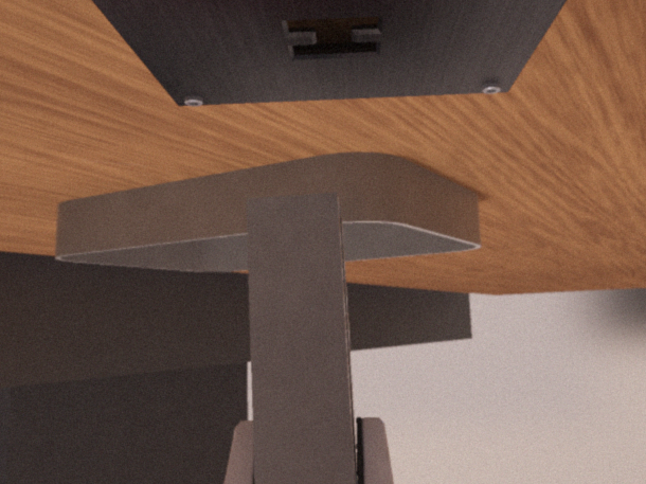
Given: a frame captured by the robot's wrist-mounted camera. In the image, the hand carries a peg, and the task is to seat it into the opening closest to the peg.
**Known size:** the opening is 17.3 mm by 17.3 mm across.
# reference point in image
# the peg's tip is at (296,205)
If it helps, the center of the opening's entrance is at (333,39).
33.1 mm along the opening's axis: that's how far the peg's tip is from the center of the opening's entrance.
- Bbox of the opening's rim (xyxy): [287, 18, 378, 58]
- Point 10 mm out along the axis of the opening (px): (335,87)
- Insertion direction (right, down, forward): [-0.03, -0.98, 0.17]
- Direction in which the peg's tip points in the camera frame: [-0.06, -0.98, 0.21]
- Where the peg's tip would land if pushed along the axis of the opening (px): (292,41)
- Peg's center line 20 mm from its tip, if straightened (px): (299,311)
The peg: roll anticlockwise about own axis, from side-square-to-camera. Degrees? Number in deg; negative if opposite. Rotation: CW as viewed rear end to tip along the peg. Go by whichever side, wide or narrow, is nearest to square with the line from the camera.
6
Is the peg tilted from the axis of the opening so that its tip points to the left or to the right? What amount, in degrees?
1 degree left
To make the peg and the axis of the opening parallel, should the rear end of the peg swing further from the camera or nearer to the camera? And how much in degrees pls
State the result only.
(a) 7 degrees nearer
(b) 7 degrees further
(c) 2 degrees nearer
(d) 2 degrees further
d
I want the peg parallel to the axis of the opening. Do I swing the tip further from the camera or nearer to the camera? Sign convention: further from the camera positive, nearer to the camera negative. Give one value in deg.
-2
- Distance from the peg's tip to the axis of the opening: 0.8 cm
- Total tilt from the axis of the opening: 3 degrees
